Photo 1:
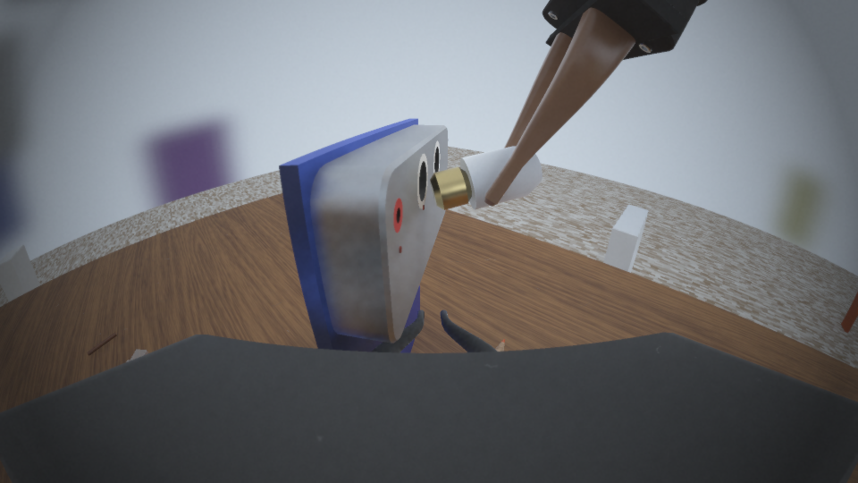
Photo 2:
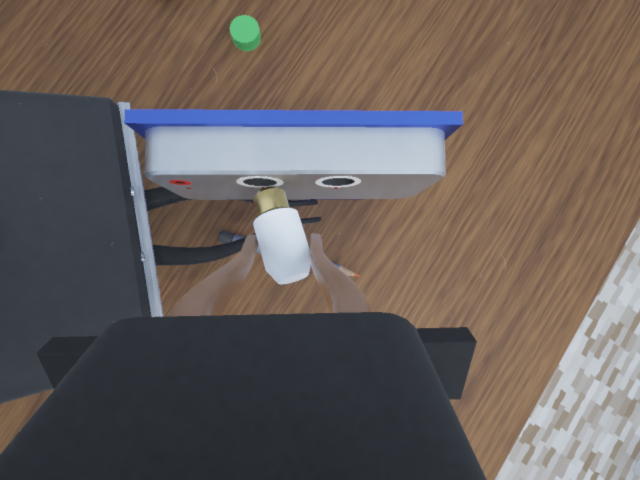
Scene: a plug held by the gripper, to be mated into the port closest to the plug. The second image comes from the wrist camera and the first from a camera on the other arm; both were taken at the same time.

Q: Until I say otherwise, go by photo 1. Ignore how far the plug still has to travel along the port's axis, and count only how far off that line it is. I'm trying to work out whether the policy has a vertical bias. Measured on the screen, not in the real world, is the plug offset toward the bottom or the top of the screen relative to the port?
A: Bottom
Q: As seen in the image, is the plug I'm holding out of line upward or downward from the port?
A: downward
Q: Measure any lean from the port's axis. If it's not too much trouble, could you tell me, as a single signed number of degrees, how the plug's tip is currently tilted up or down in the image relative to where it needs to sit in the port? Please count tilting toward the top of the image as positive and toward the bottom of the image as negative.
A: -18°
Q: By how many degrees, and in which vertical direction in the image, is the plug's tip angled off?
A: 18° down
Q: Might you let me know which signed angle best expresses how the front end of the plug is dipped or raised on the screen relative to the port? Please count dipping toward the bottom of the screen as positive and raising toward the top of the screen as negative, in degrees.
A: +18°
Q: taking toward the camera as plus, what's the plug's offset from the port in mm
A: -4.3 mm
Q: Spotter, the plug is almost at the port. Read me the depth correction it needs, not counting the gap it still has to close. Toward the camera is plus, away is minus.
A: +4.3 mm
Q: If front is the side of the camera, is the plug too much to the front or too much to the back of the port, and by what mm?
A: Too much to the back, 4.3 mm.
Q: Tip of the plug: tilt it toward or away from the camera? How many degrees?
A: Away, 12°
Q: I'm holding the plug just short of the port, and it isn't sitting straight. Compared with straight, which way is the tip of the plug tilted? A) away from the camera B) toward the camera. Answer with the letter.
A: B
